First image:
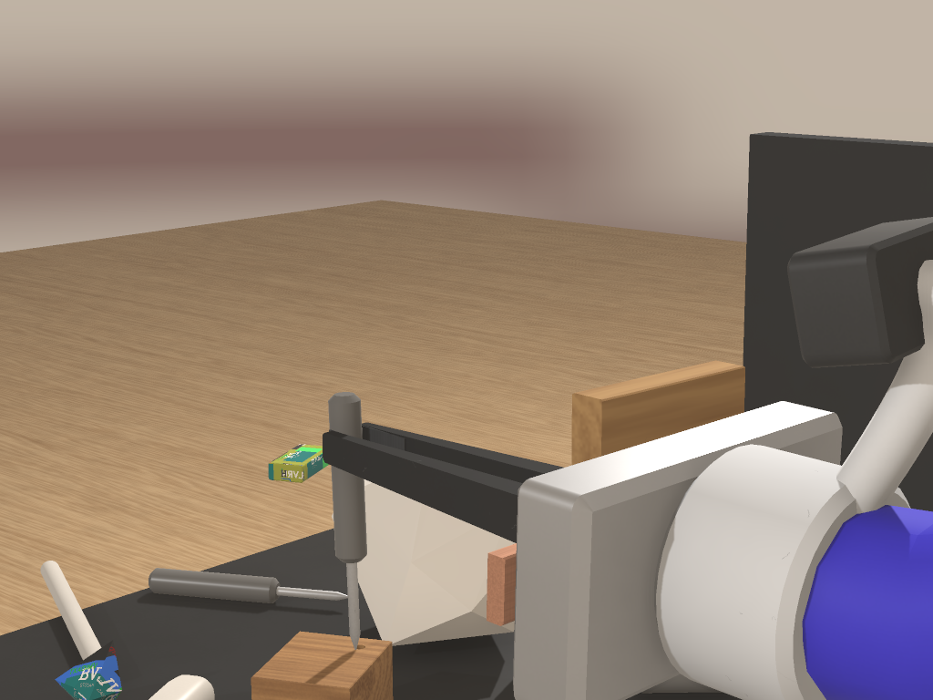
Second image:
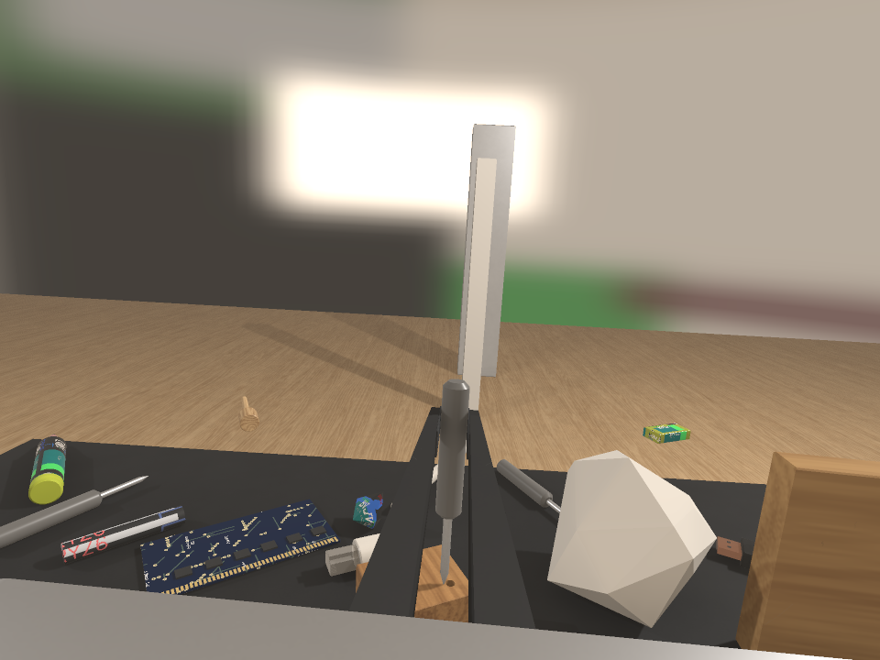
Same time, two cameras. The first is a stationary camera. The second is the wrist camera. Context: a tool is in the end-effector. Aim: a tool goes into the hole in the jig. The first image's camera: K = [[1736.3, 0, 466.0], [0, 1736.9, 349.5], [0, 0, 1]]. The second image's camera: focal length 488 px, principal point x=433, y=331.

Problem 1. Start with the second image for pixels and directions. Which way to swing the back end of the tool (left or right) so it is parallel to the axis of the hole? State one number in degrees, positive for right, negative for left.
0

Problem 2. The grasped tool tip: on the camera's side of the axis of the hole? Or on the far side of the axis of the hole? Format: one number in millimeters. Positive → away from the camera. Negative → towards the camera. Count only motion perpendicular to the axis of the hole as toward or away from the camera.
-1

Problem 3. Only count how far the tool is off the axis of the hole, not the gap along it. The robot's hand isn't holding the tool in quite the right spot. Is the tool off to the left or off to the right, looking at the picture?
It's off to the left.

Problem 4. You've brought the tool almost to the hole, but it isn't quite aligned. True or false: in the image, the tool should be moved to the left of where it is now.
False

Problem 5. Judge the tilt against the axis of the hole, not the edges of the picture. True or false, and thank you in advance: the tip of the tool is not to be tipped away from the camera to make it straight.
False

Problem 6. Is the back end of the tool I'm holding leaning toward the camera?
No.

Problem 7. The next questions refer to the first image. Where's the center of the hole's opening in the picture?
x=359, y=647

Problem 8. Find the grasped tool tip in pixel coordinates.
x=355, y=649

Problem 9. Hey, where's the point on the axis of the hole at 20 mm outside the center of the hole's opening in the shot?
x=358, y=590

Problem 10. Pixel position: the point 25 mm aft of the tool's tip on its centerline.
x=352, y=577

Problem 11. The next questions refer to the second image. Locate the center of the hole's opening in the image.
x=450, y=583

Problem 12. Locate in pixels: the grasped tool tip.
x=443, y=584

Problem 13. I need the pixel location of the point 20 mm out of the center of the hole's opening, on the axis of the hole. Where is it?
x=453, y=540

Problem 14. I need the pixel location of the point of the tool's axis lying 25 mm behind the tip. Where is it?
x=447, y=528

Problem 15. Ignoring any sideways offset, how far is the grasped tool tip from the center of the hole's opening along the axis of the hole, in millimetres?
0 mm

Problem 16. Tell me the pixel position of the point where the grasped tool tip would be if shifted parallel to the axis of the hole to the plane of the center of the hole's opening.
x=443, y=584

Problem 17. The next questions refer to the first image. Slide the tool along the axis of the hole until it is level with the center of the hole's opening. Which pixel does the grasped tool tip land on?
x=355, y=650

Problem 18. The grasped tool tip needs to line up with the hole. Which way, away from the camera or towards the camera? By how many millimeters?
3 mm away

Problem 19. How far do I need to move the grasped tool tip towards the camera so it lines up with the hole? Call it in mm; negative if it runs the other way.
-3
